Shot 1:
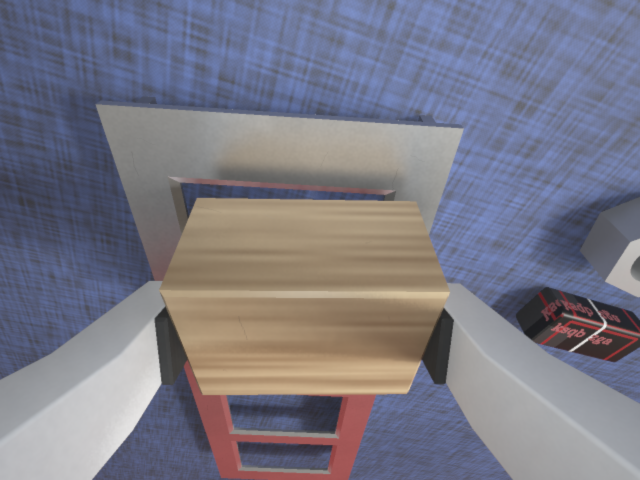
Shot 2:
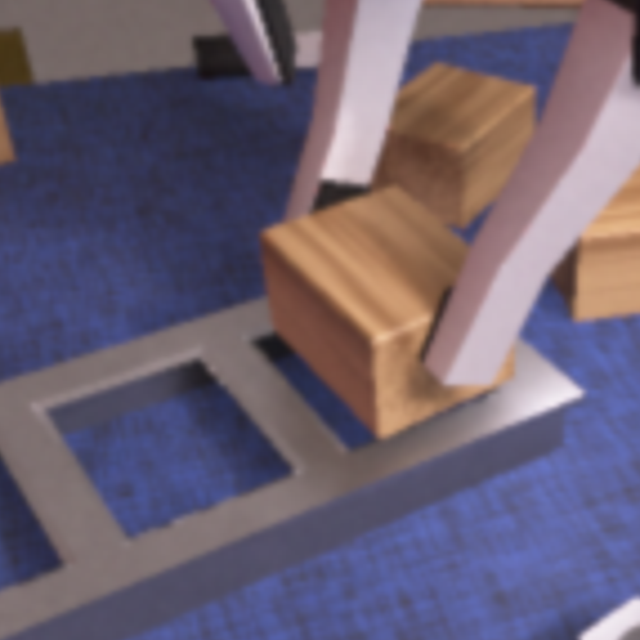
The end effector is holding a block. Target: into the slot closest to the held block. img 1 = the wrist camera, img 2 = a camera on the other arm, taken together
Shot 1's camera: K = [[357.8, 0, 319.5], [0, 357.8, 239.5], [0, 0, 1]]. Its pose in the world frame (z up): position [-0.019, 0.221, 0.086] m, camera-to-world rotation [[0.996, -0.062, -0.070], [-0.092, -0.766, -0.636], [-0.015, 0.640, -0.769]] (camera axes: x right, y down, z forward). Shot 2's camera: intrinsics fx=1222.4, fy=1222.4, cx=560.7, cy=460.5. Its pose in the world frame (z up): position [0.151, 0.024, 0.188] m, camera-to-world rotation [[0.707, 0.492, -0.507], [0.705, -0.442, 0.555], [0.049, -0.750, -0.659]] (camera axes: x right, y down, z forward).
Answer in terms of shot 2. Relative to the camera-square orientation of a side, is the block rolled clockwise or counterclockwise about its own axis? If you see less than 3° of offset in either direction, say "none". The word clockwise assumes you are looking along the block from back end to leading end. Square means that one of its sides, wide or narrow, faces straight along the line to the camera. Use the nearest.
Counterclockwise
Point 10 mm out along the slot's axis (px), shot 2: (364, 326)
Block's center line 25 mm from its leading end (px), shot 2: (385, 262)
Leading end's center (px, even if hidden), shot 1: (307, 256)
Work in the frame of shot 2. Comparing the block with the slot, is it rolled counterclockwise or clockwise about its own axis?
Counterclockwise
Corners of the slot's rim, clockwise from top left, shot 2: (249, 335), (383, 290), (489, 389), (348, 446)
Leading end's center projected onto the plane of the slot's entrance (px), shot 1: (307, 242)
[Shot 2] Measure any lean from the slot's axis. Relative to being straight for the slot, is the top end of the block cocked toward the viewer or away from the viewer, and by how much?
Toward the viewer, 2.6°
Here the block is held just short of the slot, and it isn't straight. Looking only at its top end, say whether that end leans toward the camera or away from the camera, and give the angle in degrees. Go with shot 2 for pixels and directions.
Toward the camera, 2.6°
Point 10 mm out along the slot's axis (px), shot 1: (279, 277)
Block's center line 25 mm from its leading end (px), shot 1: (306, 346)
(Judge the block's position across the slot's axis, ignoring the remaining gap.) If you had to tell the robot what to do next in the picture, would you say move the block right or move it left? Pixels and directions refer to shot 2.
I'd say move it left.
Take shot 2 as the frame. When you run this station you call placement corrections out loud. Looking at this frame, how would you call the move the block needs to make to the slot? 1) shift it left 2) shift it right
1
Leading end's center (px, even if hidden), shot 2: (391, 354)
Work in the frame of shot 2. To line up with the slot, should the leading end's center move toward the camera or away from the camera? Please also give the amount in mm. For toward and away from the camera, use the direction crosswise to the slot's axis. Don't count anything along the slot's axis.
Away, 4.2 mm
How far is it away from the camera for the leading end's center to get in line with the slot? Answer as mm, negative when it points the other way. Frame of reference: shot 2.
4.2
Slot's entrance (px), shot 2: (367, 362)
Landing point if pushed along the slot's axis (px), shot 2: (392, 372)
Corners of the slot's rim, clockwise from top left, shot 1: (178, 184), (386, 197), (364, 300), (202, 291)
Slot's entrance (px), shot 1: (283, 250)
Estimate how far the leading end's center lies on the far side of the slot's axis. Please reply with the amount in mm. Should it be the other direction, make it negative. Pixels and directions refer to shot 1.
-3.4
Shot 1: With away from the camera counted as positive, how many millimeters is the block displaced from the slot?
-3.4 mm
